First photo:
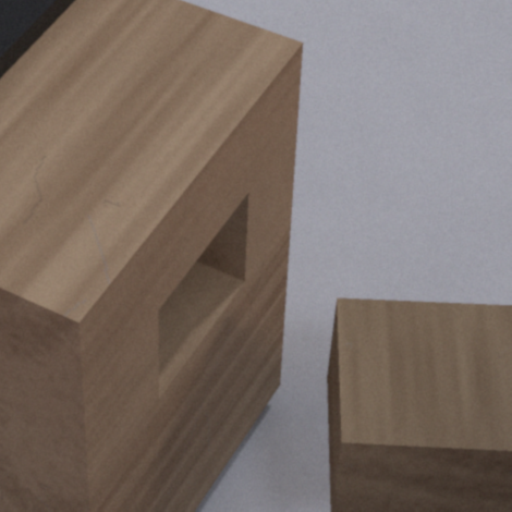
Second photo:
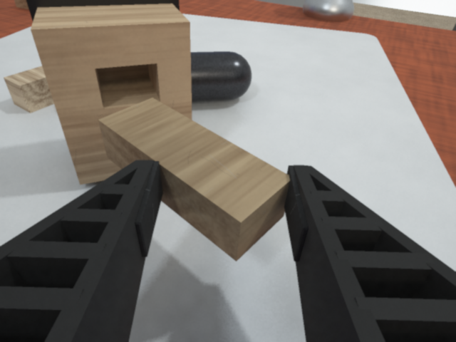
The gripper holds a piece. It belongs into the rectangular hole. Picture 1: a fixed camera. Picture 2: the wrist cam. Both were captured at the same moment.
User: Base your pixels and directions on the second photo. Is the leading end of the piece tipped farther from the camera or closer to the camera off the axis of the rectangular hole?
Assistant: Closer
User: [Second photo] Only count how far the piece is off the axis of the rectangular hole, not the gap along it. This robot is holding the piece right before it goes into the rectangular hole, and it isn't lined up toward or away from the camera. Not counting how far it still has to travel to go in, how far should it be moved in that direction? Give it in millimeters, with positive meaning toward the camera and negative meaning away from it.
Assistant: +5.6 mm
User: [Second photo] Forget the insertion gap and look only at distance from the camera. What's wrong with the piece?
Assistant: Too far from the camera.
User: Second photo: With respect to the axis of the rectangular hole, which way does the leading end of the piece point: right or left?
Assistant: Left
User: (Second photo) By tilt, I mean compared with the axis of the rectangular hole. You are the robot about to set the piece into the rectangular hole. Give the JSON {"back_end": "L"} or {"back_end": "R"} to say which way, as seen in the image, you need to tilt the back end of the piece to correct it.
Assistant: {"back_end": "L"}
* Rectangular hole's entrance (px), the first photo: (204, 295)
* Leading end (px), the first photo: (333, 407)
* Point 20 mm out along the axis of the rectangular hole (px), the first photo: (358, 360)
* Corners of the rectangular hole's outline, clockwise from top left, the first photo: (248, 192), (245, 281), (159, 398), (158, 310)
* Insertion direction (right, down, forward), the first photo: [-0.85, -0.35, 0.40]
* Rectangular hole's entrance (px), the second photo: (129, 86)
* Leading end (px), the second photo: (130, 127)
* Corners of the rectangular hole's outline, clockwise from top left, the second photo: (94, 68), (157, 63), (160, 102), (103, 109)
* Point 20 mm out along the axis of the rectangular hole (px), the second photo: (137, 112)
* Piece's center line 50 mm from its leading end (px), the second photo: (243, 203)
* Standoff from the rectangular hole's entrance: 18.8 mm
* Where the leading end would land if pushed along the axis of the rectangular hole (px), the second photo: (123, 102)
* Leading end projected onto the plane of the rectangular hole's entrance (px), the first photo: (191, 345)
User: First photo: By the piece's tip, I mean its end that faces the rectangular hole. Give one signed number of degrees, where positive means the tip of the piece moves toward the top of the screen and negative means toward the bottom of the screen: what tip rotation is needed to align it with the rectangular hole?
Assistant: 20.8
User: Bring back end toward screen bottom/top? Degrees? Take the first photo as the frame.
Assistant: Toward screen bottom, 20.8°
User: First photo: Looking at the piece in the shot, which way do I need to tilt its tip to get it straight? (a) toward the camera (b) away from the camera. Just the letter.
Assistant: b
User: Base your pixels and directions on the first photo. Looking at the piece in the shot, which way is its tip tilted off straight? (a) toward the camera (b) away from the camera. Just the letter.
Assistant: a
